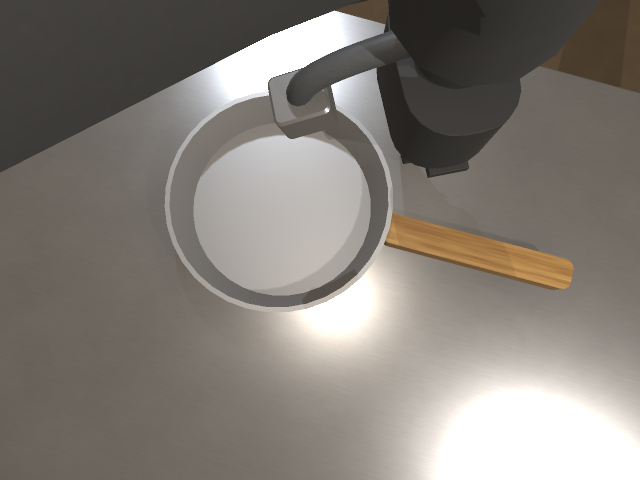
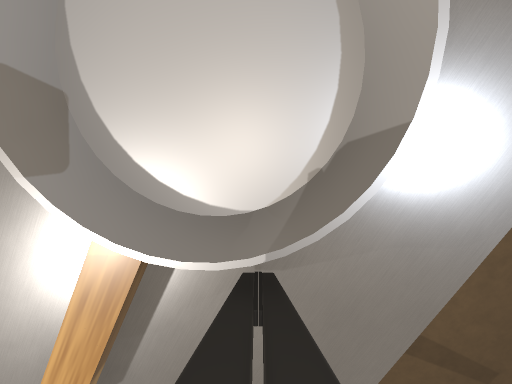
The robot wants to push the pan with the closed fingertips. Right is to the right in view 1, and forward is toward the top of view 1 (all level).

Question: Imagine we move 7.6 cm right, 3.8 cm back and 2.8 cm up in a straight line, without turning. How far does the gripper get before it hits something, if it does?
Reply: All the way
